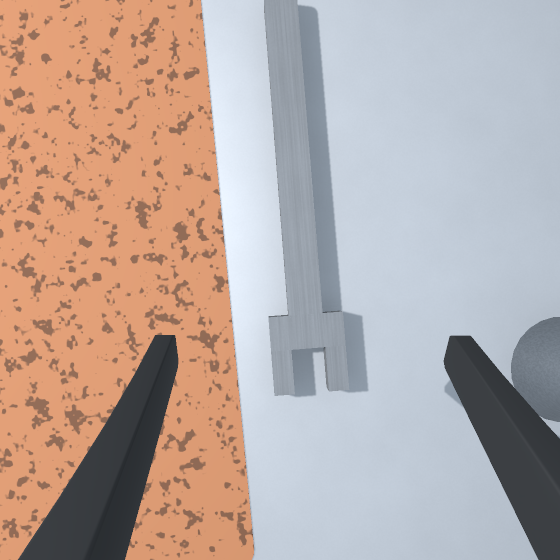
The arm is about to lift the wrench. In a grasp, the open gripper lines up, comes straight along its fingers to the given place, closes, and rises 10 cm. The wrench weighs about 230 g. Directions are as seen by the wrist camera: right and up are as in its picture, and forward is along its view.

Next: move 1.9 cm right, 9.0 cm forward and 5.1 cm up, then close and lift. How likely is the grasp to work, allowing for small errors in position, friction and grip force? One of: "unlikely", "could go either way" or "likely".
likely
